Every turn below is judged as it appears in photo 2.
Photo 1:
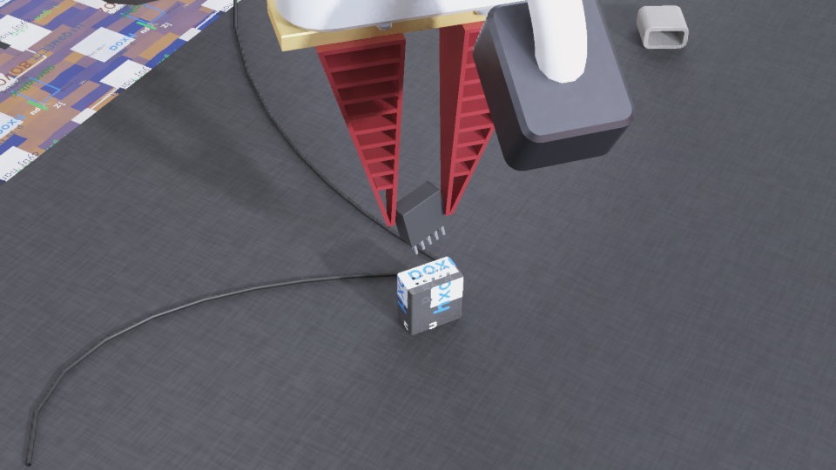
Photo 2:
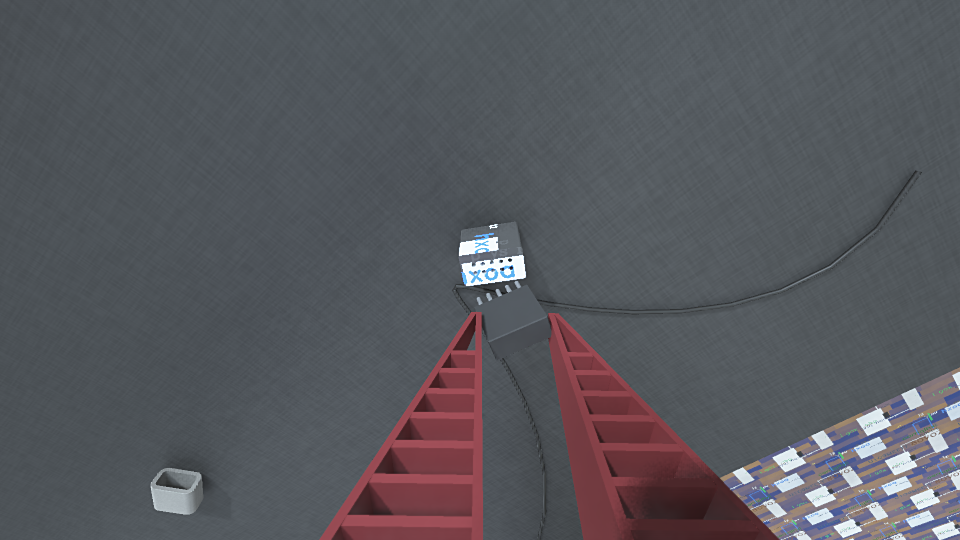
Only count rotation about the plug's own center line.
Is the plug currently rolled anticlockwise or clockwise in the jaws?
Anticlockwise
